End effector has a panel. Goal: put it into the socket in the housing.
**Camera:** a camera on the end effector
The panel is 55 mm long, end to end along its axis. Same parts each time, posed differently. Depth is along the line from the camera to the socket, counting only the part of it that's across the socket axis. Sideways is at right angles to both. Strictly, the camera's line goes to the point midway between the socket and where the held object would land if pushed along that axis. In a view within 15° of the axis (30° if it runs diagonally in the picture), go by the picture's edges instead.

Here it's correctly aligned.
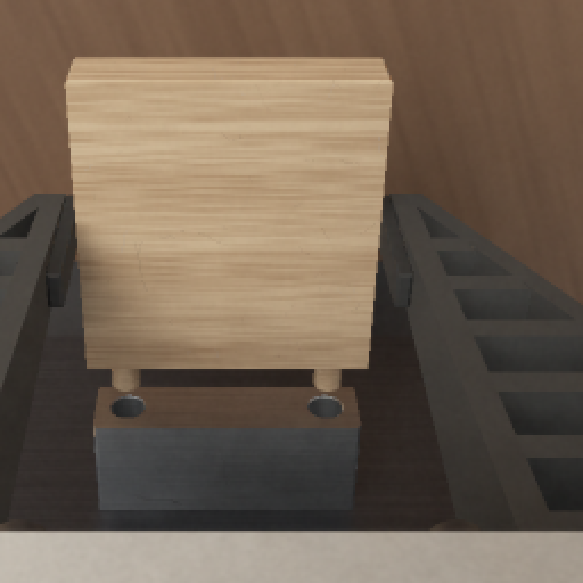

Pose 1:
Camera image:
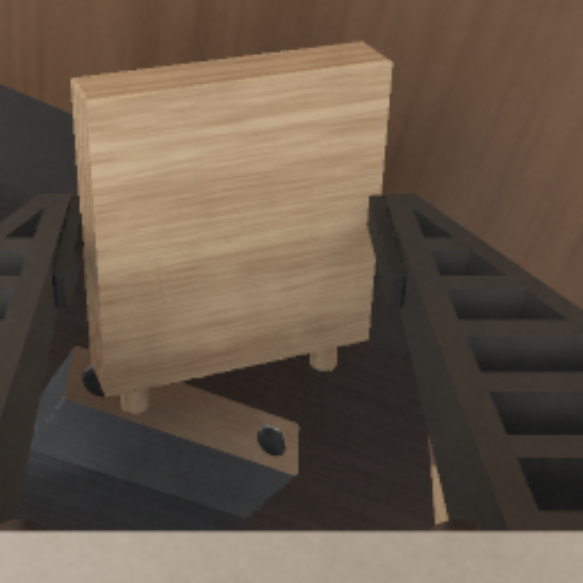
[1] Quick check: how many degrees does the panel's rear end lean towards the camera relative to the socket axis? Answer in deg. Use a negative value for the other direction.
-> -2

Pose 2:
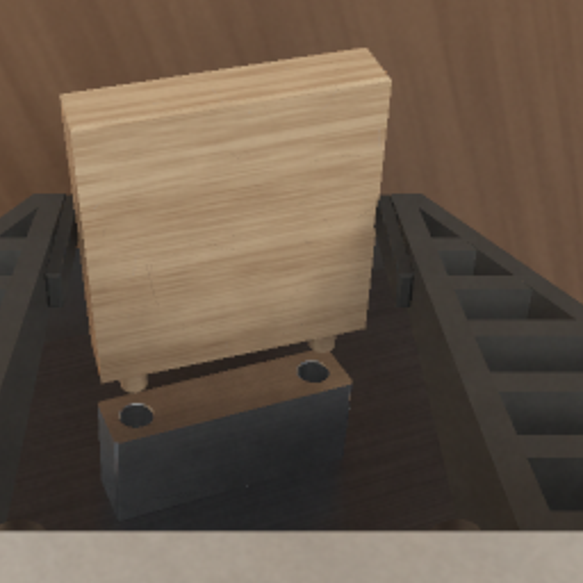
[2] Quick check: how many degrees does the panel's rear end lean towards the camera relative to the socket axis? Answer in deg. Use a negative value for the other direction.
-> +7

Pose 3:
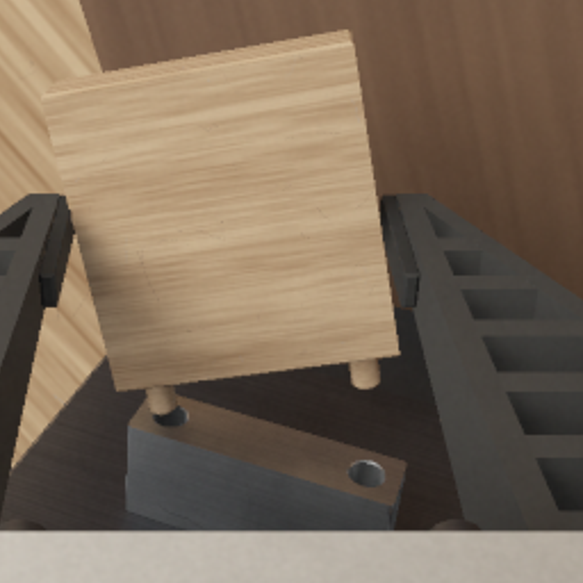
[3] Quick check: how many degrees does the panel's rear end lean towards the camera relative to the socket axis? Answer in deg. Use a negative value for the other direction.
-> -7

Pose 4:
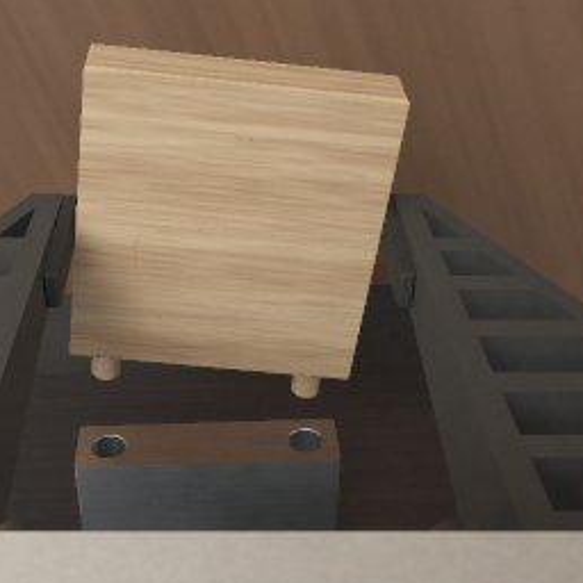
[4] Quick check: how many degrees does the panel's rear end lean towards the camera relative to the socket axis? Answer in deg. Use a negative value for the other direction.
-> +2
